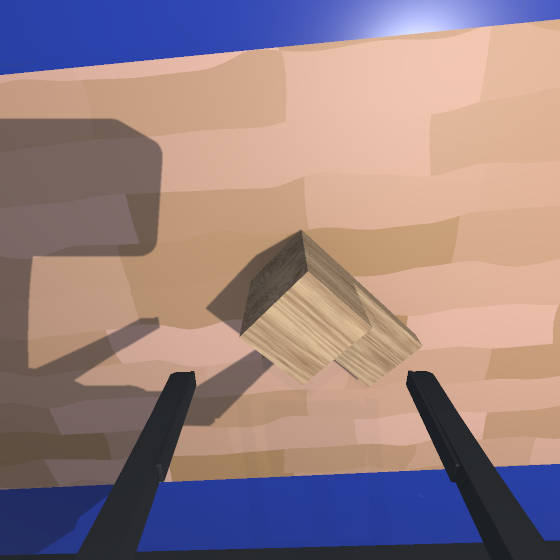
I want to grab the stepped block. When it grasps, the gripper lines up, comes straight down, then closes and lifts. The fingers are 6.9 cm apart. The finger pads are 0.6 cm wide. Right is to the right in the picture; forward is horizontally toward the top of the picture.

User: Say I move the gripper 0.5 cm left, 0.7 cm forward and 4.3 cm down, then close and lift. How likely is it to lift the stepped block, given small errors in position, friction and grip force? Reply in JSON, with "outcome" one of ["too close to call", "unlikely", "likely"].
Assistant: {"outcome": "too close to call"}

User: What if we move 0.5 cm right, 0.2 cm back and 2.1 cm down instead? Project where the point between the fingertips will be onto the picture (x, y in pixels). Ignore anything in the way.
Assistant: [310, 345]

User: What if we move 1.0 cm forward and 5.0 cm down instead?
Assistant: [296, 284]

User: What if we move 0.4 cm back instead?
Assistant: [300, 385]

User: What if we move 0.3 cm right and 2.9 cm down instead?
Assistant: [305, 329]
